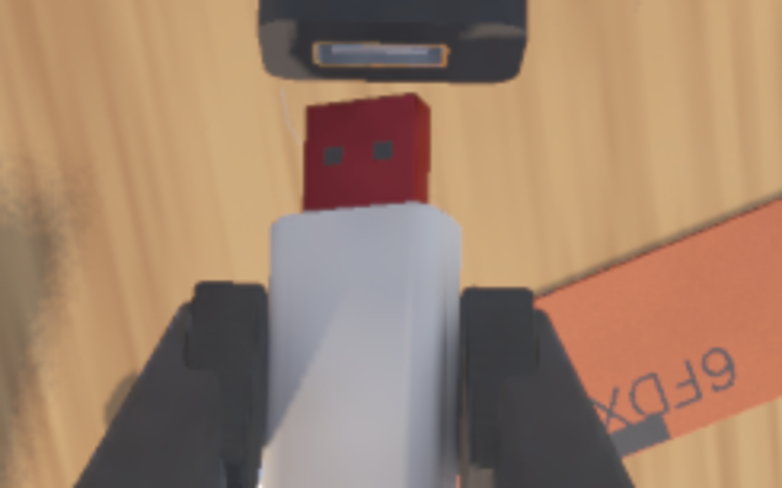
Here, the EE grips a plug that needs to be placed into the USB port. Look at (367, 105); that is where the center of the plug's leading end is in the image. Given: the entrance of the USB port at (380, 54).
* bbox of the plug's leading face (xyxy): [303, 90, 432, 119]
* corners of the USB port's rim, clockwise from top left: (317, 44), (443, 46), (441, 65), (318, 62)
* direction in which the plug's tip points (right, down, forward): [0.02, -0.99, 0.16]
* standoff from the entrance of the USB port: 4.4 mm
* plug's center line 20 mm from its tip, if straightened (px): (363, 300)
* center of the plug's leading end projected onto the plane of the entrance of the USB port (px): (368, 63)
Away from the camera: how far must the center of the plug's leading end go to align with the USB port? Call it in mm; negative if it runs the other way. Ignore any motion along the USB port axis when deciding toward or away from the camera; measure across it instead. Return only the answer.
-2.3
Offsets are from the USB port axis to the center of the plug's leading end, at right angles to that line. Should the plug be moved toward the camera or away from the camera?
toward the camera
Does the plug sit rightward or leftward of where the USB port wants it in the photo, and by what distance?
Leftward, 1.1 mm
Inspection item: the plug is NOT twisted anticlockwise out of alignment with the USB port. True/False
False
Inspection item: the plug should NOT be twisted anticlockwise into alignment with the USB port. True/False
True
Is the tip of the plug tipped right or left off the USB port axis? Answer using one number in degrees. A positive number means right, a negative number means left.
0
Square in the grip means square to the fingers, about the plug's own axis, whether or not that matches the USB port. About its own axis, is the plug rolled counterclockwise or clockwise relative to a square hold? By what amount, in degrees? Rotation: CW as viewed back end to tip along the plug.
counterclockwise, 22 degrees
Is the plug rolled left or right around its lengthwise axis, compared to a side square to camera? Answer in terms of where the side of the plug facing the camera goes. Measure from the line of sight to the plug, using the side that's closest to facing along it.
left
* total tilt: 0 degrees
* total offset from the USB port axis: 2.6 mm
